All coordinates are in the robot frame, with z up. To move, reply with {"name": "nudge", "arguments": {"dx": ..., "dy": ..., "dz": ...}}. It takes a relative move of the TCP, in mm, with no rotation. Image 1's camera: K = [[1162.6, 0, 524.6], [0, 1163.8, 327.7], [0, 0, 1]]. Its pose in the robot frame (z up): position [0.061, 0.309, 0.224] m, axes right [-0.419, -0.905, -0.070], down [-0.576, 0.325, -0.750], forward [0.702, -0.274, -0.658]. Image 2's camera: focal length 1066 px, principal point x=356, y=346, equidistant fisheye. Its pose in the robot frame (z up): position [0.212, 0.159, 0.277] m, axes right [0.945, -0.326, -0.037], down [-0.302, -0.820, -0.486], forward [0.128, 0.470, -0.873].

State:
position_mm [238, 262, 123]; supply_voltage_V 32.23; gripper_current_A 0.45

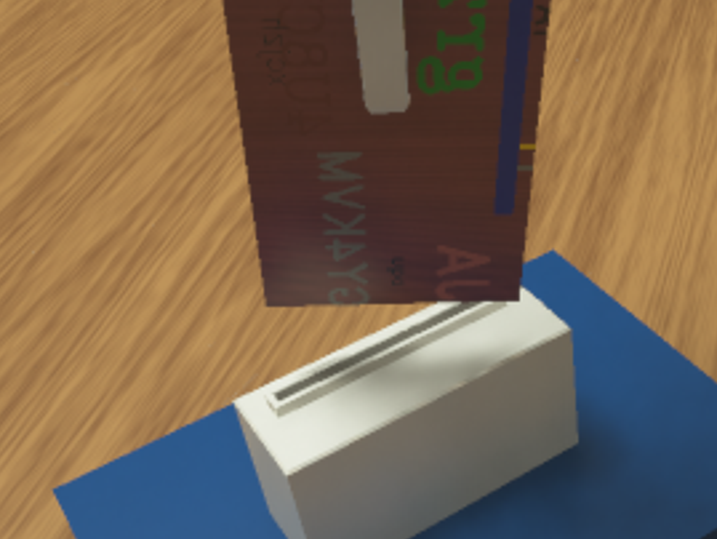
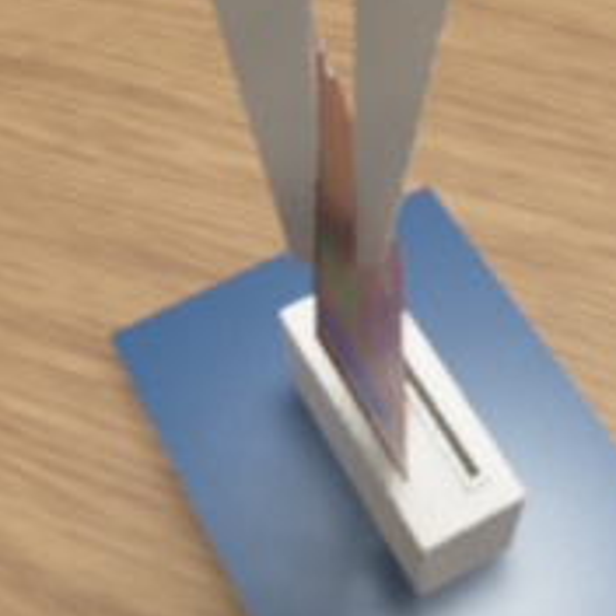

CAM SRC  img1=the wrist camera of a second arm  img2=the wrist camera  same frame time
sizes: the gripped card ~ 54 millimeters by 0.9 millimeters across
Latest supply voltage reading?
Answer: 32.23 V
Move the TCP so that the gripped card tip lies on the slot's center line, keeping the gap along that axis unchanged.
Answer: {"name": "nudge", "arguments": {"dx": 4, "dy": 2, "dz": 0}}
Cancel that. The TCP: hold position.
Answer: {"name": "nudge", "arguments": {"dx": 0, "dy": 0, "dz": 0}}
